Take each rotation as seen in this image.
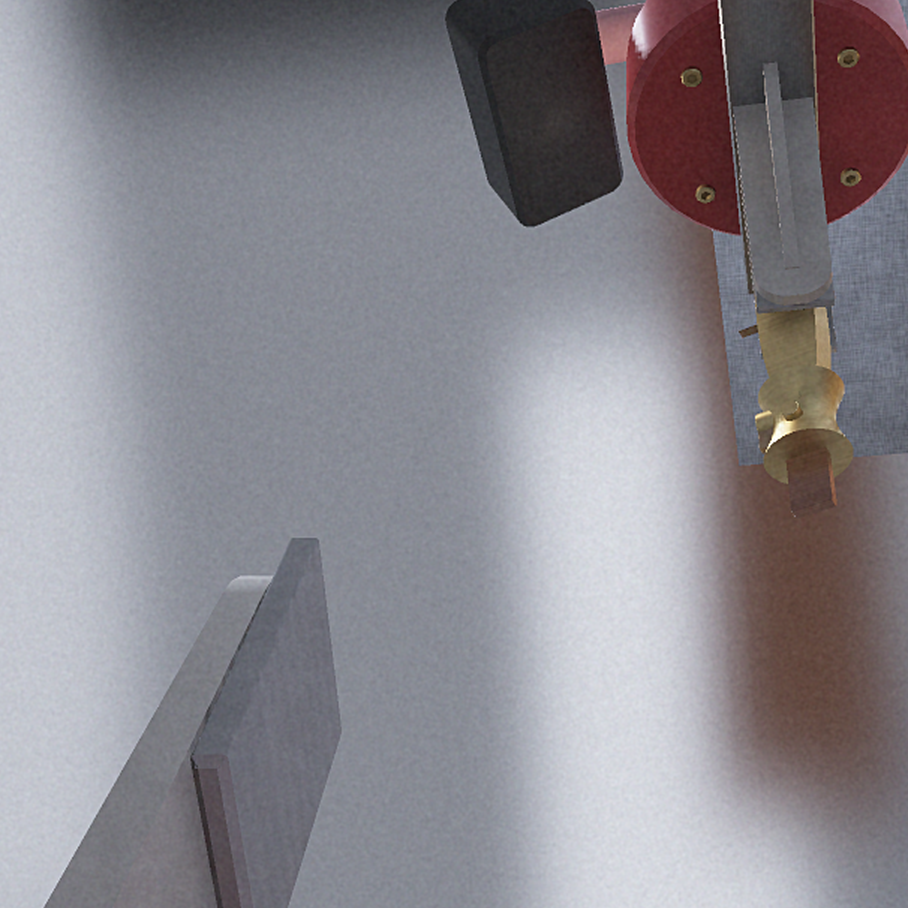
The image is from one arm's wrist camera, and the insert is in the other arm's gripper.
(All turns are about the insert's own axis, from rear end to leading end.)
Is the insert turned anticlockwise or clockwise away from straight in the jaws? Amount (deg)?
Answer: Anticlockwise, 20 degrees

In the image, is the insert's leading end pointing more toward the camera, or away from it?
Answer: Toward
